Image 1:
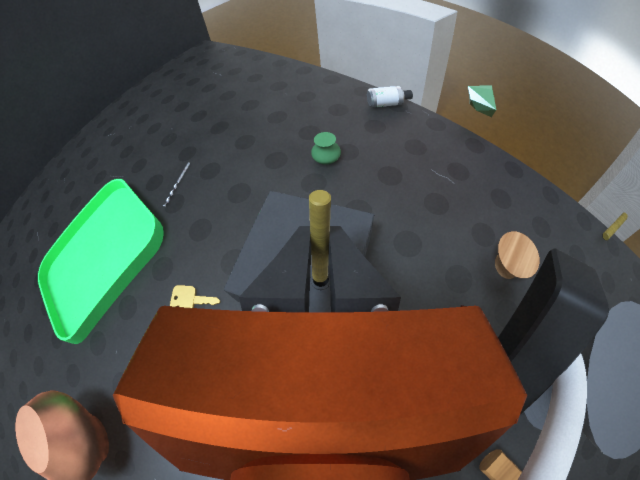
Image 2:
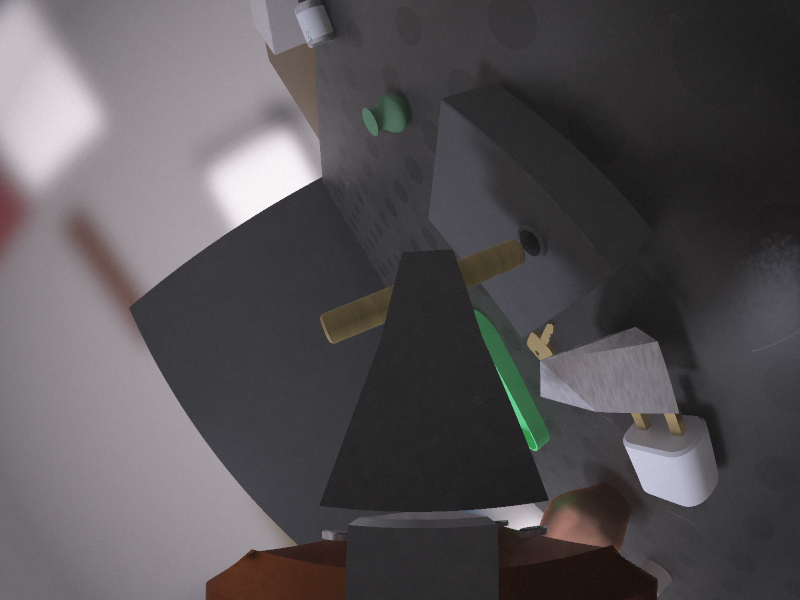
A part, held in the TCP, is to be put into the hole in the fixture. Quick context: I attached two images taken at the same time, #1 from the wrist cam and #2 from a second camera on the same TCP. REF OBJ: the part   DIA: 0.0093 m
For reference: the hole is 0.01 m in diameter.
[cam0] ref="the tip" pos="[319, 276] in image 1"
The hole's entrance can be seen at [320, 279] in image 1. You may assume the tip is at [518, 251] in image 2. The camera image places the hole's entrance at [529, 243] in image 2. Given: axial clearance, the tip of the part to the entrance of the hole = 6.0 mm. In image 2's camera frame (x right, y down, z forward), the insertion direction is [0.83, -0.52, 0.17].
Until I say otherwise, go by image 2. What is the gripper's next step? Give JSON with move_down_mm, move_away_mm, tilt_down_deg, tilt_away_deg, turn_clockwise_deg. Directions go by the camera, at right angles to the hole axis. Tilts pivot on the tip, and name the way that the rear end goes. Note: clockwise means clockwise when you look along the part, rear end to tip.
{"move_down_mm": -0.1, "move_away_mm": 0.1, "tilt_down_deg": 10, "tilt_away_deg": -1, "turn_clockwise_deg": 0}
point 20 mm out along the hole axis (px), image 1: [317, 266]
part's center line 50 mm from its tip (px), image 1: [319, 221]
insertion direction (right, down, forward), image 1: [0.08, 0.46, 0.88]
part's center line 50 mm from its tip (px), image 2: [377, 308]
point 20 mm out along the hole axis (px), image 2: [487, 272]
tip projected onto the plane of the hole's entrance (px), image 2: [530, 243]
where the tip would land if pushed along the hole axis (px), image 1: [320, 279]

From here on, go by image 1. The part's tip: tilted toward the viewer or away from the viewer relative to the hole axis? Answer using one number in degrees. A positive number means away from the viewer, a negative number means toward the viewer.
-8
